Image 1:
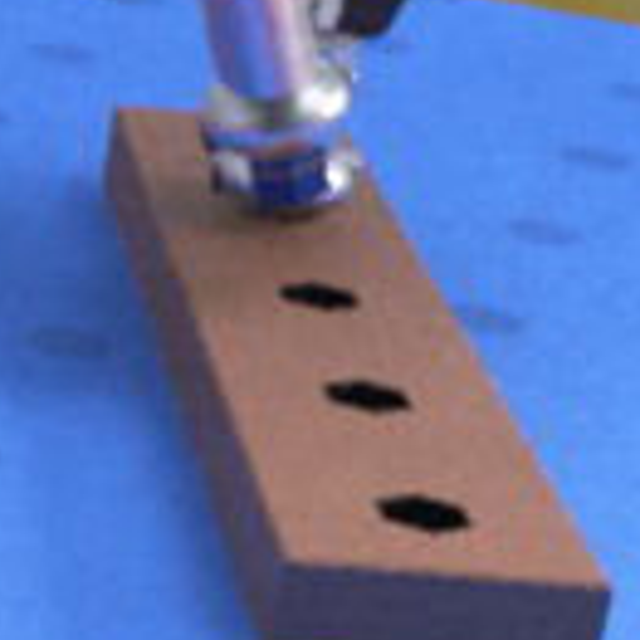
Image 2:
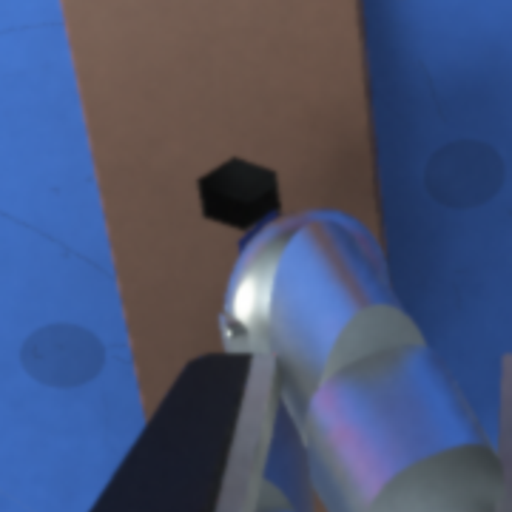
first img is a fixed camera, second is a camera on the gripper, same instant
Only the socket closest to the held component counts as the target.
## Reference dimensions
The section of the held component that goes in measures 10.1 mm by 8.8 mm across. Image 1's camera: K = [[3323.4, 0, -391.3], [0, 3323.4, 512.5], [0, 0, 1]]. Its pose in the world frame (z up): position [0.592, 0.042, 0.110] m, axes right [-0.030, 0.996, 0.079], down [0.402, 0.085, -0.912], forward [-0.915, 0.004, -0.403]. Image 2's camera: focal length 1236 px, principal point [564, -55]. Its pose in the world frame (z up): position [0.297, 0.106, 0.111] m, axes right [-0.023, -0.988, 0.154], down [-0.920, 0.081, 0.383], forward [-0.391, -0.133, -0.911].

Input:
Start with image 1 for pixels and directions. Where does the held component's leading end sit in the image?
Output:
[293, 192]
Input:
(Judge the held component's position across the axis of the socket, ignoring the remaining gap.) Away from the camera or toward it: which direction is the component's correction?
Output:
Away from the camera.
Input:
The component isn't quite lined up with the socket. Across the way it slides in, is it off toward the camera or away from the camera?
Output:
toward
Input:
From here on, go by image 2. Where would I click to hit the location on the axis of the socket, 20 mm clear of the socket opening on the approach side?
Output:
[223, 300]
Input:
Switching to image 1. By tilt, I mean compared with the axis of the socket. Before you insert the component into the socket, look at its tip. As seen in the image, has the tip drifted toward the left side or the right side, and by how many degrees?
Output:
The right side, 20 degrees
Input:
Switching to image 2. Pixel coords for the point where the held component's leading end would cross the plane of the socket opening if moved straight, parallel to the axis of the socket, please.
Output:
[283, 181]
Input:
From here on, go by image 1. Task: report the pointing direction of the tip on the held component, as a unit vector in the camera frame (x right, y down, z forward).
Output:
[0.27, 0.88, 0.38]
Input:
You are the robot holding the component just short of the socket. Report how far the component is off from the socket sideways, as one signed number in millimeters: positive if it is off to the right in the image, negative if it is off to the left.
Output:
-5.1 mm
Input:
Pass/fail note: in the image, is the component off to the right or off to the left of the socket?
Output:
Off to the left
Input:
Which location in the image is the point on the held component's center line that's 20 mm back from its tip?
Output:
[259, 34]
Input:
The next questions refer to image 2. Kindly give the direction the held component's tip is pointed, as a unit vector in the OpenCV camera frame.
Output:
[-0.49, -0.33, 0.81]
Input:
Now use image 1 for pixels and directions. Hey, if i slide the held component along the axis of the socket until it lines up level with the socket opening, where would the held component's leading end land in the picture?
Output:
[275, 296]
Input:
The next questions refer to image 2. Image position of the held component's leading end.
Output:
[277, 246]
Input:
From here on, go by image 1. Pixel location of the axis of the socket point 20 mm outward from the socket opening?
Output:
[346, 138]
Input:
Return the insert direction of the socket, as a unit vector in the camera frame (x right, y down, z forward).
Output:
[-0.08, 0.91, 0.40]
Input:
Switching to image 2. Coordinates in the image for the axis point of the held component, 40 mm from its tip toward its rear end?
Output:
[417, 490]
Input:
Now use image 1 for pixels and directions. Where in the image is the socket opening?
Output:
[318, 296]
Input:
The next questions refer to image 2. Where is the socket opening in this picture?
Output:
[239, 194]
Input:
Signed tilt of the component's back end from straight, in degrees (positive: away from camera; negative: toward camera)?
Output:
-5°
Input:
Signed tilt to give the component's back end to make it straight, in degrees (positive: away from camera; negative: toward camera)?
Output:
+5°
